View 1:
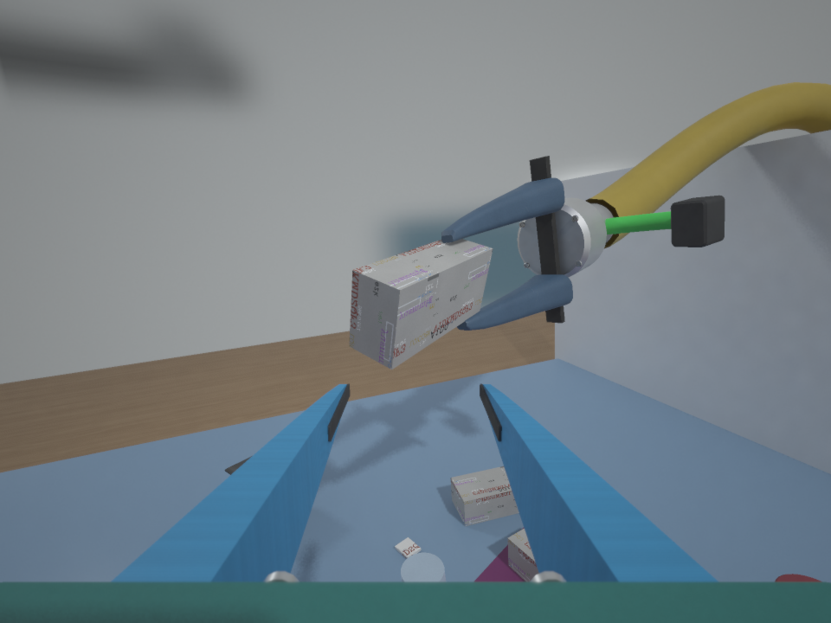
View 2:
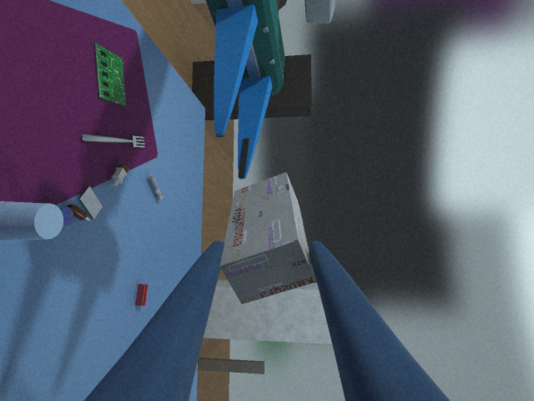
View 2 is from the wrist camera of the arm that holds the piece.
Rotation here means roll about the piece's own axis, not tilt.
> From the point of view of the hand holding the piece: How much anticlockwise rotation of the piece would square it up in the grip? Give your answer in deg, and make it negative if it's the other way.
-21.5
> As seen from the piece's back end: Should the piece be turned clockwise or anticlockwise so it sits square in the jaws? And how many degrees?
clockwise, 21.5°
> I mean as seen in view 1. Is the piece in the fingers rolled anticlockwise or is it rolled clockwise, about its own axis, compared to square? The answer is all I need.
clockwise
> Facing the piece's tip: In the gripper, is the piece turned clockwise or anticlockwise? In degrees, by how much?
clockwise, 21.5°
